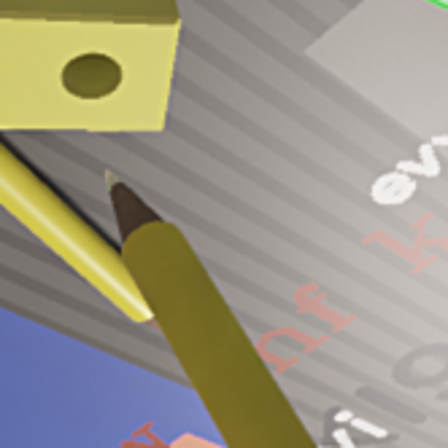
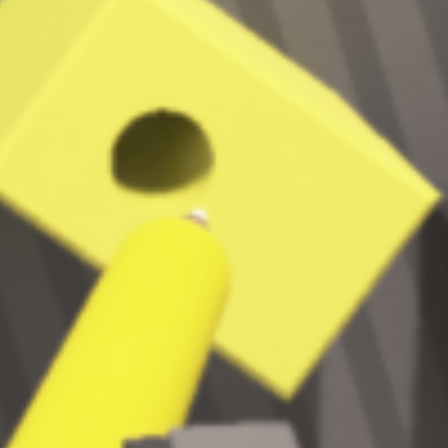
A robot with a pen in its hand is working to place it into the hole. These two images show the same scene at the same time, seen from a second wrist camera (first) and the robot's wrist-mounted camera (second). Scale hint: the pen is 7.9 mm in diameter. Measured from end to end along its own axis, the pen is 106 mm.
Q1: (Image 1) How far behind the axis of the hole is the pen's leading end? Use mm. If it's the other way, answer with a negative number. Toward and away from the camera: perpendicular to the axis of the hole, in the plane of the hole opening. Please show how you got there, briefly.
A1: Image 1: leading end at (107,172), hole at (92,76)
Image 2: leading end at (199,216), hole at (161,160)
Let g be the gap along the axis, d the offset away from image 1's camera, and s the offset to the right in image 1
s ≈ 0.1 mm
In image 1 it looks 12.3 mm out along the axis: 0.65 g + 0.76 d = 12.3
In image 2 it looks 0.1 mm across the axis (right is positive): 0.84 d - 0.54 s = 0.1
Solving: g = 18.7 mm, d = 0.2 mm
So: 0.2
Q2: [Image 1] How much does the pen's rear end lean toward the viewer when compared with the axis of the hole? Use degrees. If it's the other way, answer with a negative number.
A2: 7
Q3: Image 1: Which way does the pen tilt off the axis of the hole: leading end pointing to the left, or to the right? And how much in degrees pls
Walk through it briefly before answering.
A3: Leading end at (107,172)
30 mm back along its center line: (196,320)
If it were straight, that would be at (135,356)
The difference has a component of 64.5 px to the right
At about 9.04 px/mm, that's 64.5 / 9.04 = 7.1 mm
Its rear end leans asin(7.1 / 30) = 14° that way, so its leading end points to the left
So: Left, 14°
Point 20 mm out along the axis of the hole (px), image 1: (107,178)
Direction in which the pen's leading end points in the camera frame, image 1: [-0.47, -0.58, 0.66]
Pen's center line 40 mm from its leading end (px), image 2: (121,387)
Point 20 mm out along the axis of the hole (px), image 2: (202,223)
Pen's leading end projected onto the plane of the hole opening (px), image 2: (161,157)
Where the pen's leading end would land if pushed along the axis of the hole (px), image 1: (93,77)
